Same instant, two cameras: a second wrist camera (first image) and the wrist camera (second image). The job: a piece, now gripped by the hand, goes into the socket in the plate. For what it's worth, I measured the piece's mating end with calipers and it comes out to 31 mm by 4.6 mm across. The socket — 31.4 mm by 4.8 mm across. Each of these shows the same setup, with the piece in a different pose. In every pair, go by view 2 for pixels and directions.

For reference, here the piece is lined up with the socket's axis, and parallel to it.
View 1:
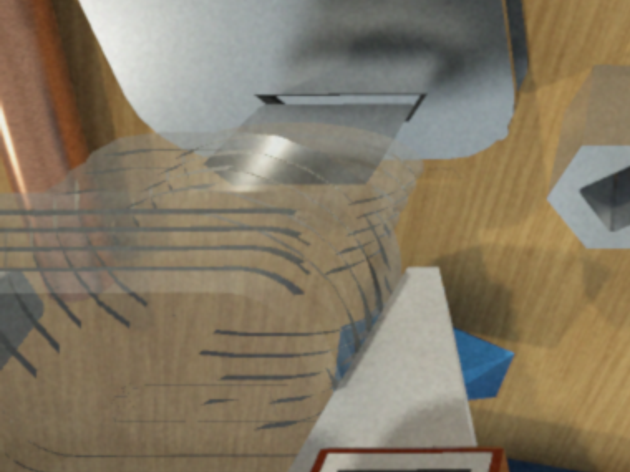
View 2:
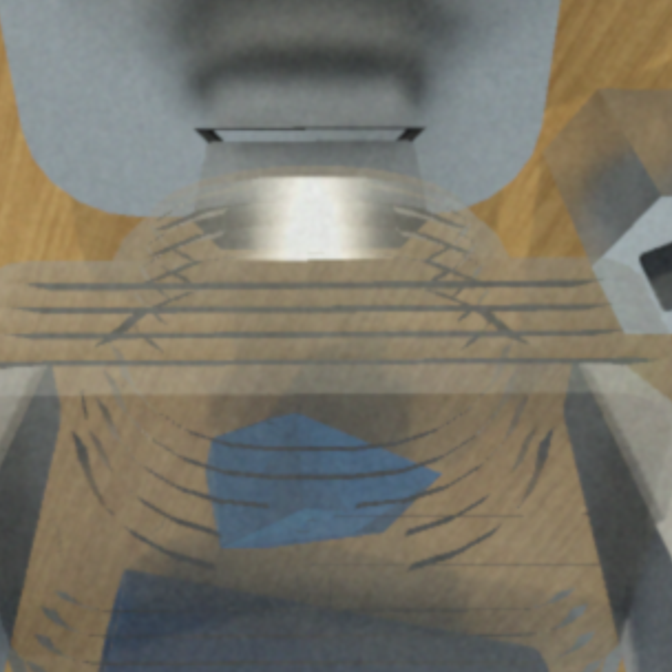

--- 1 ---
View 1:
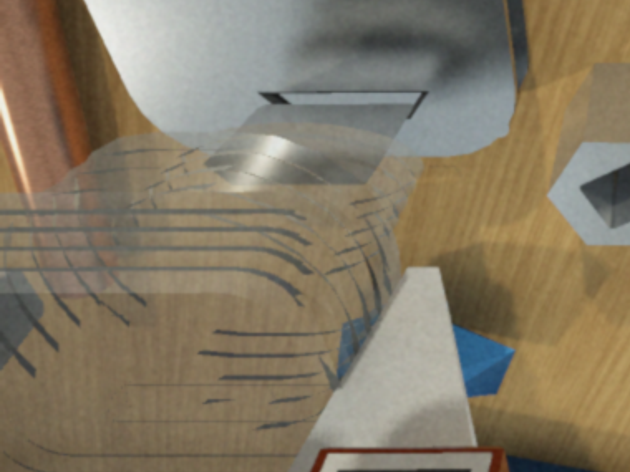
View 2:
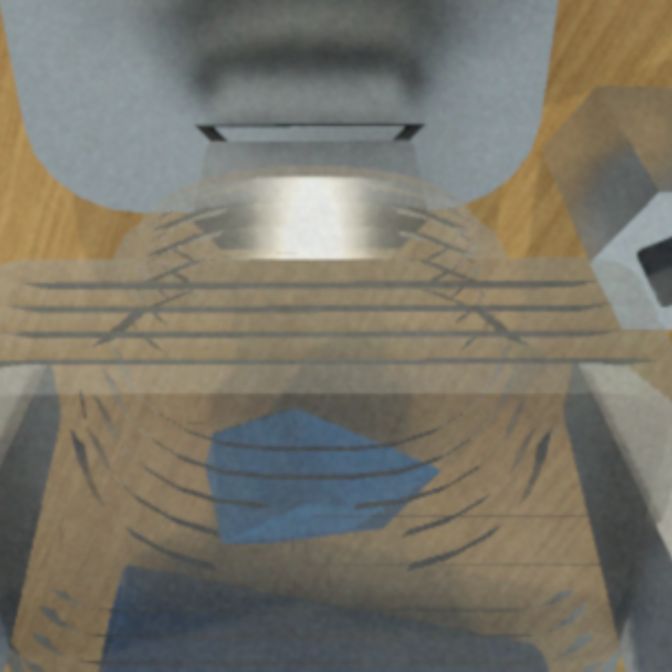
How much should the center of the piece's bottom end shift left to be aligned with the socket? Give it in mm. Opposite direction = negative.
0.0
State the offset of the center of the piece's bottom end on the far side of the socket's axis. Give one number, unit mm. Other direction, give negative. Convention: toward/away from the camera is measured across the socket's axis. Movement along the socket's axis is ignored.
0.0
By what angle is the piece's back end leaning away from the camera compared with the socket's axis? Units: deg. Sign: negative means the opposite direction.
0

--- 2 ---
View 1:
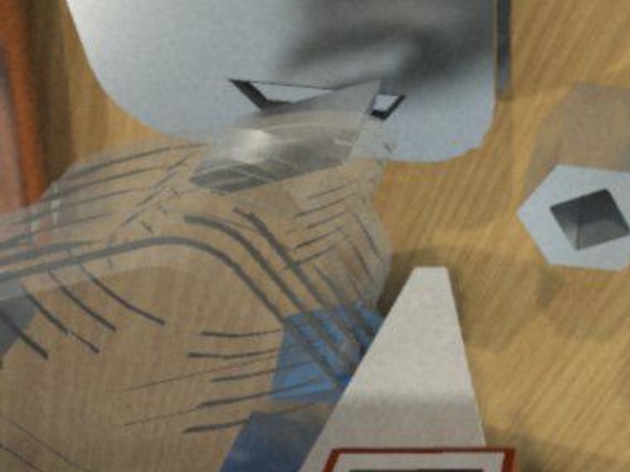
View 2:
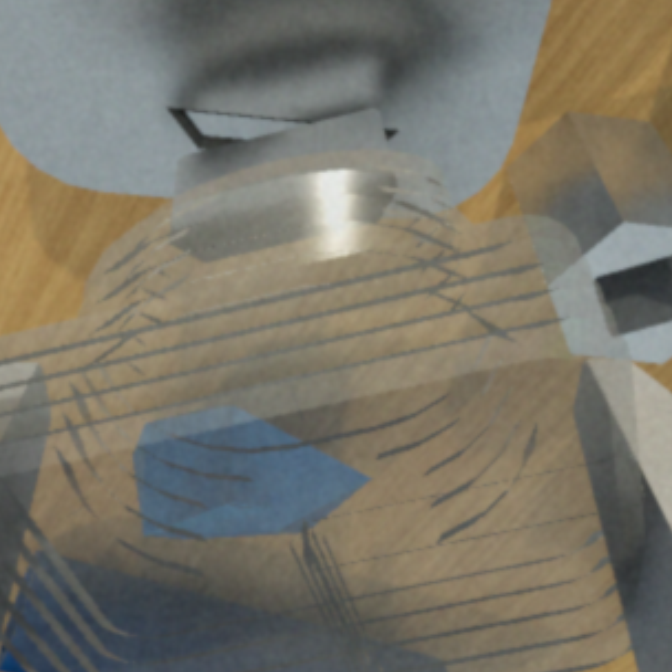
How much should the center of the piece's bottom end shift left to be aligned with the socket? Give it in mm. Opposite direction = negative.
-0.1
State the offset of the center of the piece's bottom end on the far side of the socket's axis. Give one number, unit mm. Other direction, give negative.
0.0
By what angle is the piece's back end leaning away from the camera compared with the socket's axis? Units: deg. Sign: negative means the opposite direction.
+2

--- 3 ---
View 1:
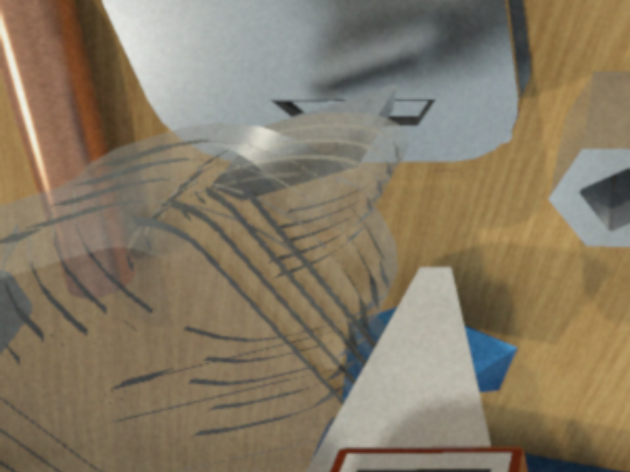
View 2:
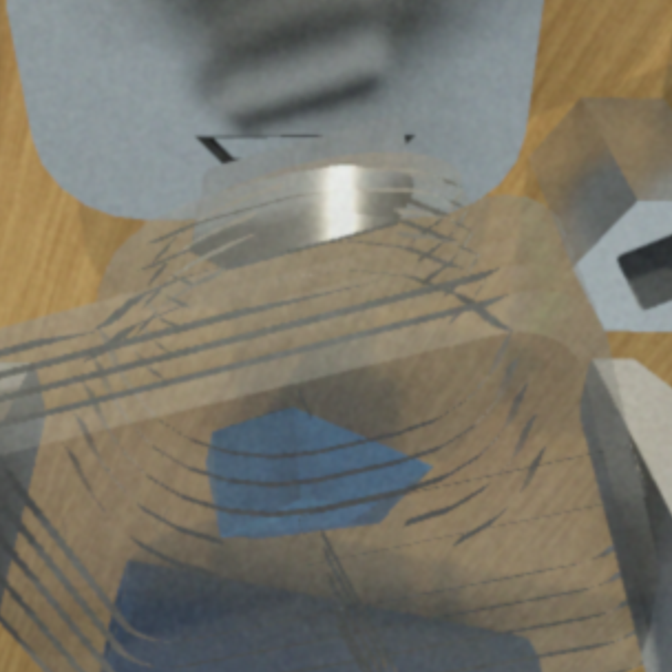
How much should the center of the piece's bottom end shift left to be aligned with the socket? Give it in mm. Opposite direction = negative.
0.0
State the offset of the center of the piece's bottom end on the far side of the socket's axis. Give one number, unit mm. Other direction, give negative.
-4.7
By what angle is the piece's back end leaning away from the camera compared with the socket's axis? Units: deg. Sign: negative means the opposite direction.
0
